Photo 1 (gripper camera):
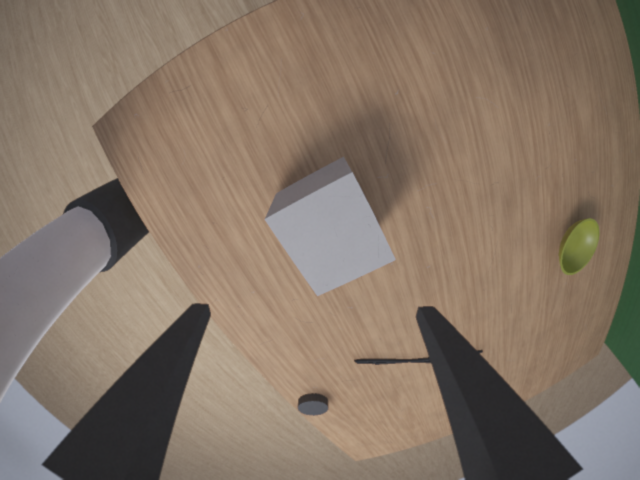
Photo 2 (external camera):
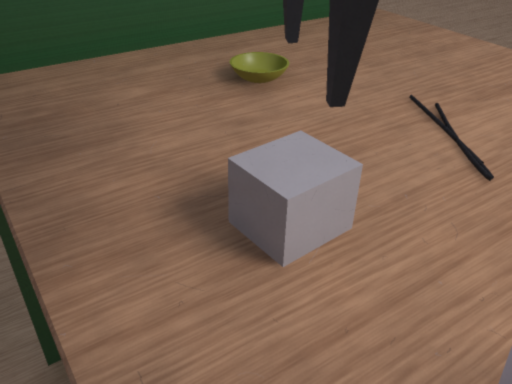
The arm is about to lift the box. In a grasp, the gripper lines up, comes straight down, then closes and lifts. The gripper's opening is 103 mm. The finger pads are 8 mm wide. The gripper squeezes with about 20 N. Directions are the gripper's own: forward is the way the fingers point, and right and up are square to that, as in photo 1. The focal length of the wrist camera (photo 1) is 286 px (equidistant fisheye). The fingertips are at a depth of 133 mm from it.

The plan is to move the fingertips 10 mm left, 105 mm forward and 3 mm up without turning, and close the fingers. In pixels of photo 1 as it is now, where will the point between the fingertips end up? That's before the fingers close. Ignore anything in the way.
(301, 221)

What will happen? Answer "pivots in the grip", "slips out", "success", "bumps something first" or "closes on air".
bumps something first
